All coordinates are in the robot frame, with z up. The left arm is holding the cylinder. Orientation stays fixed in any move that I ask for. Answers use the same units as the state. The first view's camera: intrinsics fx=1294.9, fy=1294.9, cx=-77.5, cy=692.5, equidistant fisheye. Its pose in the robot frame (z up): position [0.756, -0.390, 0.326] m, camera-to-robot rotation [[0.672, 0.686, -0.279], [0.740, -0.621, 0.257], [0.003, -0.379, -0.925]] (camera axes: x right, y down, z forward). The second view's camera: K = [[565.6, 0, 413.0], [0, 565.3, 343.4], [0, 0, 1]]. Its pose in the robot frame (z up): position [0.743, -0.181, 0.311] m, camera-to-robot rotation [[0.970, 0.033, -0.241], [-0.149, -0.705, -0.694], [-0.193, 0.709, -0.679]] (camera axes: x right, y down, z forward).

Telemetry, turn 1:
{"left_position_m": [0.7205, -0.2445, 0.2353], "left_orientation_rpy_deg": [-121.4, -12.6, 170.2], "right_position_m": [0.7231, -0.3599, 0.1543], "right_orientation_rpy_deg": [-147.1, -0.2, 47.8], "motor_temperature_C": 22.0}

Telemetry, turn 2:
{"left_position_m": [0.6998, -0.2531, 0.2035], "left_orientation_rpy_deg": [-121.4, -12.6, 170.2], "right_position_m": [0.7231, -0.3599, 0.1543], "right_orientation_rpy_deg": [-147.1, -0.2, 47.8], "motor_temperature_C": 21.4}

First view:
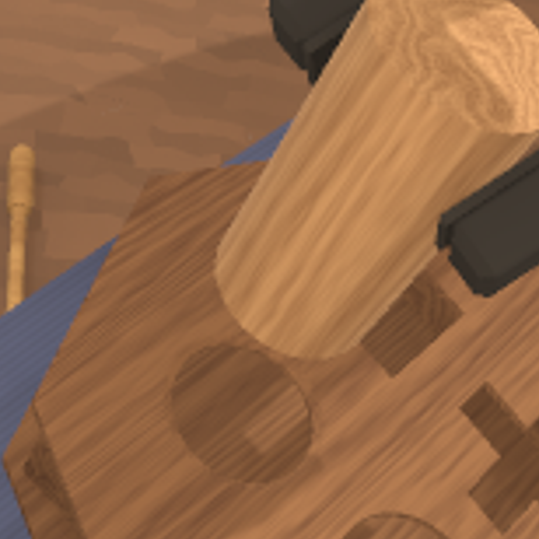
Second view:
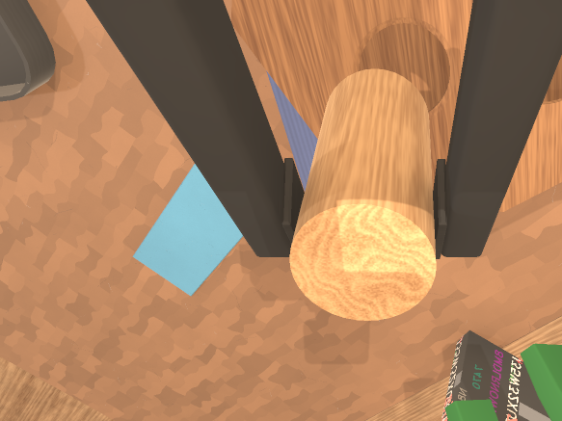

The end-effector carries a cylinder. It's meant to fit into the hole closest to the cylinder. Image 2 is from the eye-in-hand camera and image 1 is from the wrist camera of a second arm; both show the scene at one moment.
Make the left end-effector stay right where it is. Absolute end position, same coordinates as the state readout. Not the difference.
[0.6998, -0.2531, 0.2035]
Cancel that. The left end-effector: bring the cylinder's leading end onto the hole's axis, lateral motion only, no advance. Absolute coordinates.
[0.7078, -0.2541, 0.2017]
